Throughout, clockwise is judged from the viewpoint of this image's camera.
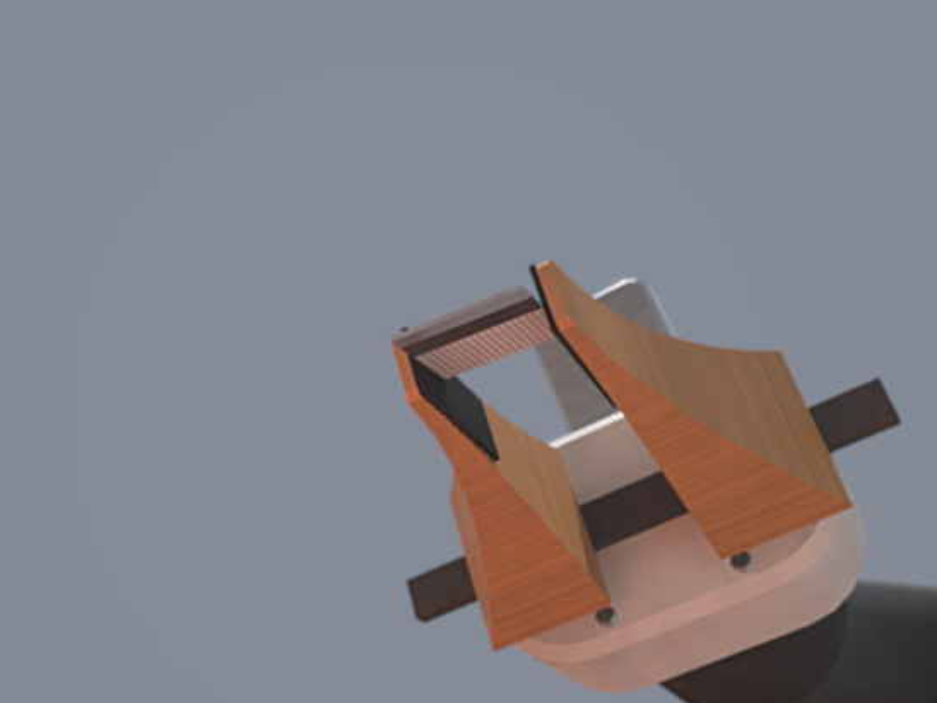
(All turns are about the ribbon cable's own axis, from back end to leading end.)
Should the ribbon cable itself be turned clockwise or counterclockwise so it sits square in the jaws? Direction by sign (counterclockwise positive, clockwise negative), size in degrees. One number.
5

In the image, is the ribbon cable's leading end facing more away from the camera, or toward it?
toward
